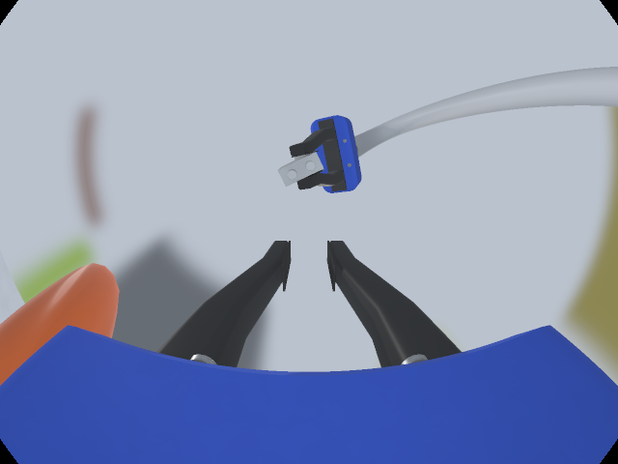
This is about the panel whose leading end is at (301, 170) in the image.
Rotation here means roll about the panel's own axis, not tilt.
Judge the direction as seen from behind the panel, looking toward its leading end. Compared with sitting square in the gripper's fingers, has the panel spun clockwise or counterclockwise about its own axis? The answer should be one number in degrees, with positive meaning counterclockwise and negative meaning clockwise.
-13

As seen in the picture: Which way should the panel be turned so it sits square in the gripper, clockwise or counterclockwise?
Clockwise

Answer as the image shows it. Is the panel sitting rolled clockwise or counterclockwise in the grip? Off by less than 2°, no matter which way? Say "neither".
Counterclockwise
